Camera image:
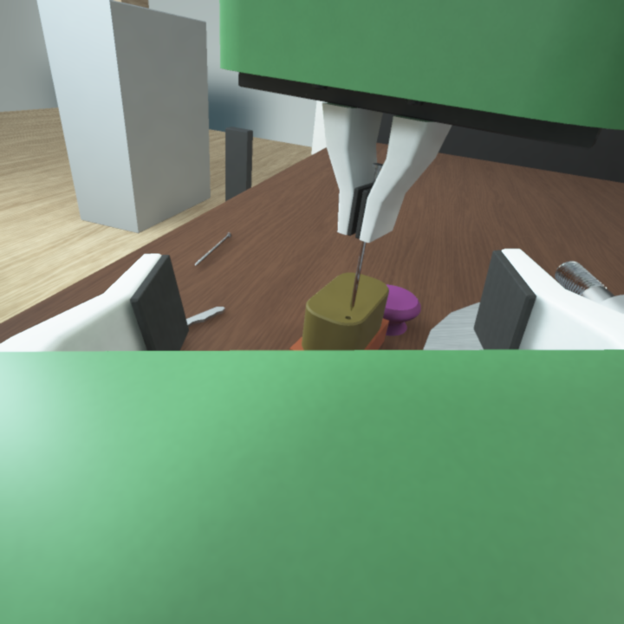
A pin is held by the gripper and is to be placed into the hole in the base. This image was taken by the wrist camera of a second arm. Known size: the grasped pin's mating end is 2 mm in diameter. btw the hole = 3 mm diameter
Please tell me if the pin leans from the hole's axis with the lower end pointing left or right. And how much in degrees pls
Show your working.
Lower end at (351,310)
50 mm back along its center line: (371,204)
If it were straight, that would be at (371,204)
The difference has a component of 0.0 px left
At about 2.54 px/mm, that's 0.0 / 2.54 = 0.0 mm
Its tail end leans asin(0.0 / 50) = 0° that way
So: 0 degrees

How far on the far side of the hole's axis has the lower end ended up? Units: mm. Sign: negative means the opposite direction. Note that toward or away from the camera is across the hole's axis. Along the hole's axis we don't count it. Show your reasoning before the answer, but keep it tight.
Lower end at (351,310), hole at (348,317)
Gap along the axis ≈ 2.7 mm
Pushed straight in, it lands at (350,315)
Its miss has a component of 2.1 px away from the camera
Scale that way ≈ 1.13 px/mm
Offset = 2.1 / 1.13 = 1.9 mm
So: 1.9

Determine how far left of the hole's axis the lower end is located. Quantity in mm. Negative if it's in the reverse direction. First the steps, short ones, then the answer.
Lower end at (351,310), hole at (348,317)
Gap along the axis ≈ 2.7 mm
Pushed straight in, it lands at (350,315)
Its miss has a component of 1.4 px right
Scale that way ≈ 2.17 px/mm
Offset = 1.4 / 2.17 = 0.6 mm
So: -0.6
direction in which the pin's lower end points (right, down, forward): [-0.11, 0.84, 0.53]
